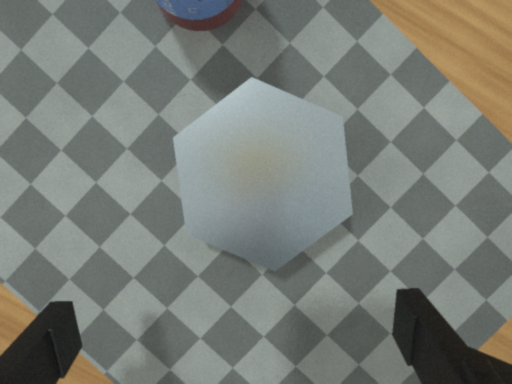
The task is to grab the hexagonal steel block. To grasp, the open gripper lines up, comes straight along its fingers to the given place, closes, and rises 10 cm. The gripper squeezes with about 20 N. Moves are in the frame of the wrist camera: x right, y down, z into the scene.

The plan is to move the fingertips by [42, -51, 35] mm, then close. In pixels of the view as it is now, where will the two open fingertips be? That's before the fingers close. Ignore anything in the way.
[213, 178] and [463, 169]

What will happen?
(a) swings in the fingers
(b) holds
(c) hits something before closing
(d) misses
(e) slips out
c

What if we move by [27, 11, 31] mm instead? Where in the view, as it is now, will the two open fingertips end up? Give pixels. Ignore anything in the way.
[175, 325] and [431, 316]

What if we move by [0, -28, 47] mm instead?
[124, 227] and [358, 219]
